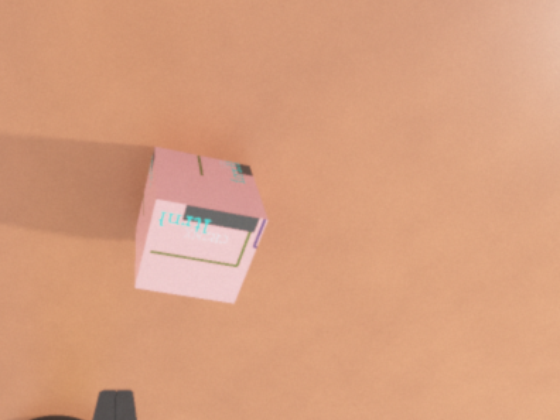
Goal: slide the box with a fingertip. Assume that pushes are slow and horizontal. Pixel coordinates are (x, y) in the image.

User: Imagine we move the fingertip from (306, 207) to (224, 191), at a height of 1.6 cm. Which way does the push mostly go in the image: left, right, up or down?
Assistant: left

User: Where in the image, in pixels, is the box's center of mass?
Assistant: (194, 224)

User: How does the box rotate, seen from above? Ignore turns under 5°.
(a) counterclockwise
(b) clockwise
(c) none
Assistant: a
